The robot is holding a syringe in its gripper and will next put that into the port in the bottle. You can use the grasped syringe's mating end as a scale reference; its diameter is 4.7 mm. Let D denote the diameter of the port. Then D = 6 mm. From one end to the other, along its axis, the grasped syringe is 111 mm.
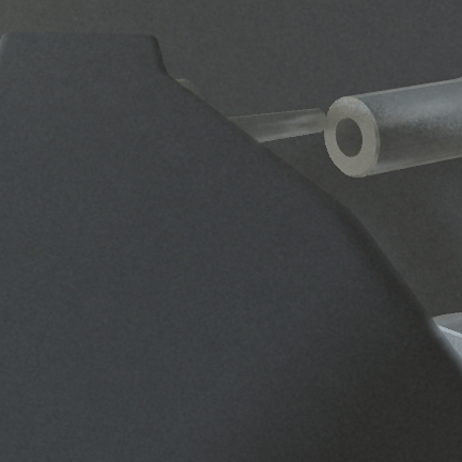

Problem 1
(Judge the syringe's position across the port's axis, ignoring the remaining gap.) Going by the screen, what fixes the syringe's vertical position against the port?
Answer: Bring it lower
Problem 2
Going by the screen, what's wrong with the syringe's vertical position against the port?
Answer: It's high
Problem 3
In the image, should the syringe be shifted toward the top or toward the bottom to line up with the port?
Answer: Toward the bottom
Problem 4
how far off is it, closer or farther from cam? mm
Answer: farther, 5.8 mm
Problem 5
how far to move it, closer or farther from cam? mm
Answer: closer, 5.8 mm
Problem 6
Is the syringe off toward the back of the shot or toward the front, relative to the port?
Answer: Toward the back
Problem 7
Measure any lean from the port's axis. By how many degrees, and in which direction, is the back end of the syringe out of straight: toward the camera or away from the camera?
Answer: 2°, toward the camera
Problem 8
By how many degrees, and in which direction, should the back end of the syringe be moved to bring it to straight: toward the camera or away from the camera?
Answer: 2°, away from the camera
